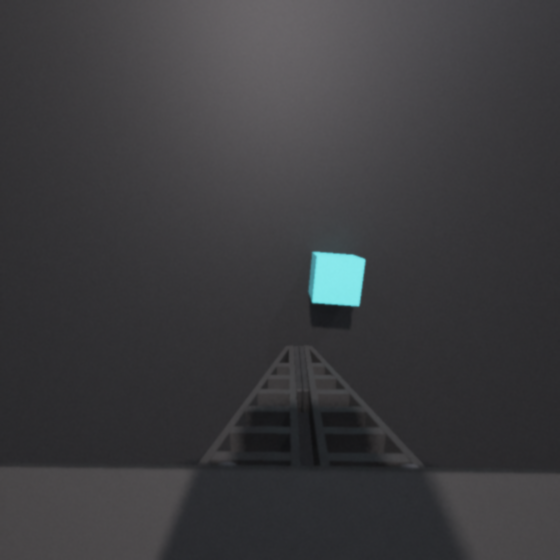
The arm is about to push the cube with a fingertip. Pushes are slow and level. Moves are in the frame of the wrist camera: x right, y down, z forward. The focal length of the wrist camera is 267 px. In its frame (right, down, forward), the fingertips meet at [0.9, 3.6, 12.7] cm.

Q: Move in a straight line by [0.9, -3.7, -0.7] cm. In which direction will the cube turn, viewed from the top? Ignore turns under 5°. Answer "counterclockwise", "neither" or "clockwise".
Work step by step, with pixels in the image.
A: The push goes from [298, 355] to [319, 278].
In the image, it goes mostly up.
The center of mass is at [334, 277].
The push's line passes left of the center of mass.
Pushing up, left of the center of mass, turns it clockwise.
Answer: clockwise
